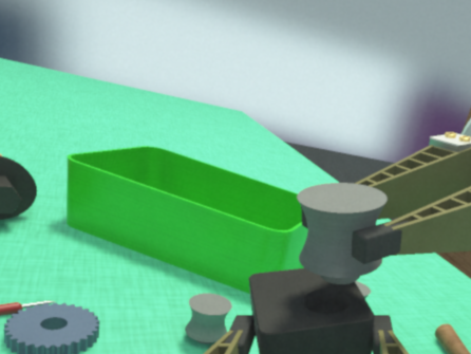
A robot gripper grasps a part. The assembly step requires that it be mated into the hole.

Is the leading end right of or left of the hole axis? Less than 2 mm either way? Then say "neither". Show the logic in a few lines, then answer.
Leading end at [340, 274], hole at [326, 300]
Gap along the axis ≈ 8.7 mm
Pushed straight in, it lands at [339, 296]
Its miss has a component of 12.9 px right
Scale that way ≈ 2.88 px/mm
Offset = 12.9 / 2.88 = 4.5 mm
Final answer: Right
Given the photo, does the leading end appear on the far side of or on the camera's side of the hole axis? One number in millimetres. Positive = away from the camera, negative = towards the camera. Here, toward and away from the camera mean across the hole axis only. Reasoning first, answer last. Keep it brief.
Leading end at [340, 274], hole at [326, 300]
Gap along the axis ≈ 8.7 mm
Pushed straight in, it lands at [339, 296]
Its miss has a component of 5.0 px away from the camera
Scale that way ≈ 1.54 px/mm
Offset = 5.0 / 1.54 = 3.2 mm
Final answer: 3.2
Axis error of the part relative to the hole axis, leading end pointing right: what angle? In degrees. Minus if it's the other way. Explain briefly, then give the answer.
Leading end at [340, 274]
20 mm back along its center line: [341, 219]
If it were straight, that would be at [341, 219]
The difference has a component of 0.0 px right
At about 3.14 px/mm, that's 0.0 / 3.14 = 0.0 mm
Its back end leans asin(0.0 / 20) = 0° that way
Final answer: 0
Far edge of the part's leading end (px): [340, 264]
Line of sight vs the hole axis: 58°
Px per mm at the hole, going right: 2.9
